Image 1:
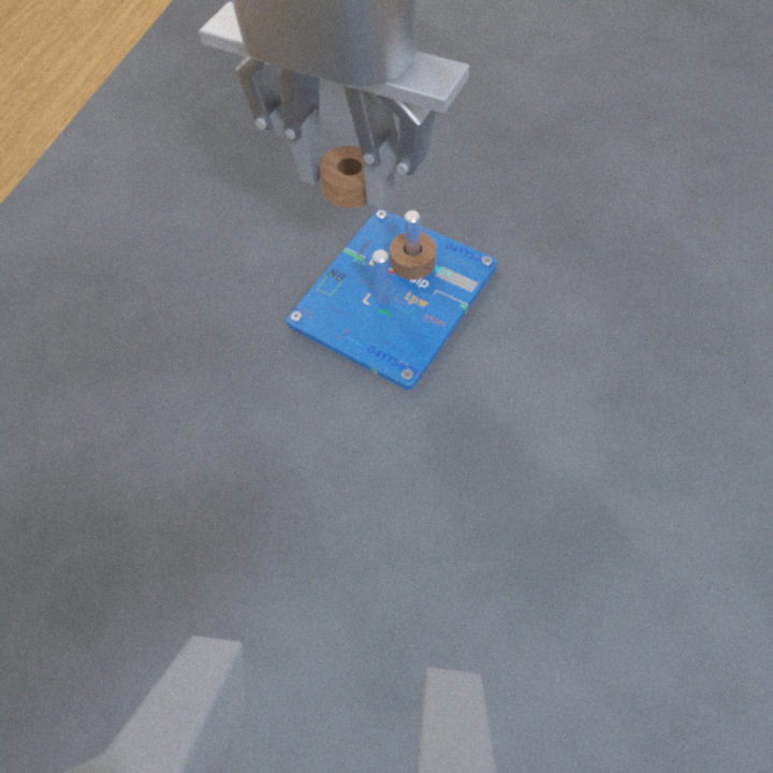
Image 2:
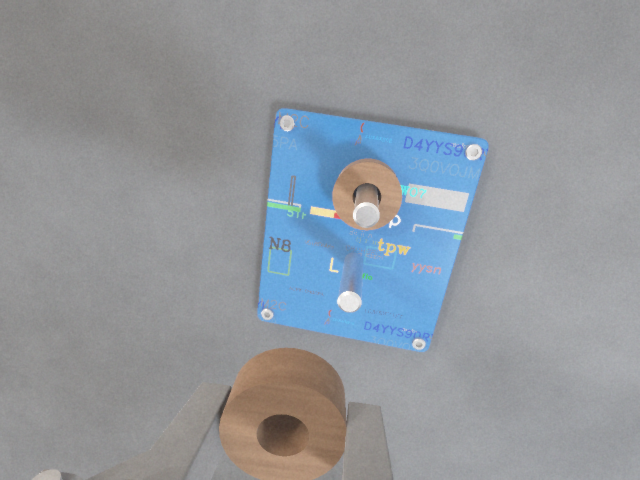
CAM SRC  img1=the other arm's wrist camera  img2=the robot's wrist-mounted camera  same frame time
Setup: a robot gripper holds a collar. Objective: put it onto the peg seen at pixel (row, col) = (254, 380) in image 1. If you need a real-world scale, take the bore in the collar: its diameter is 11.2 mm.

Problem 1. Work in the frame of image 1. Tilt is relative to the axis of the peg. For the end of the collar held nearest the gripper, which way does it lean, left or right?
right
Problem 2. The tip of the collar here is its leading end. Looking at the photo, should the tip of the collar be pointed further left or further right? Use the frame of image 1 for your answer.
It should be pointed further right.
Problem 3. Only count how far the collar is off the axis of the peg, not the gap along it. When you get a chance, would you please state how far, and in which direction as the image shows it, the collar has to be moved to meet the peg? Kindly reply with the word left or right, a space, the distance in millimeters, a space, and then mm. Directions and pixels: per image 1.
right 11 mm
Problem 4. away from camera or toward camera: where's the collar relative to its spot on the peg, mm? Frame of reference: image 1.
away from camera, 5 mm
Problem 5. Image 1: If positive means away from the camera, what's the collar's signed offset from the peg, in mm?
+5 mm
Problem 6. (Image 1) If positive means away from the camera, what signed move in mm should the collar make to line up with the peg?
-5 mm
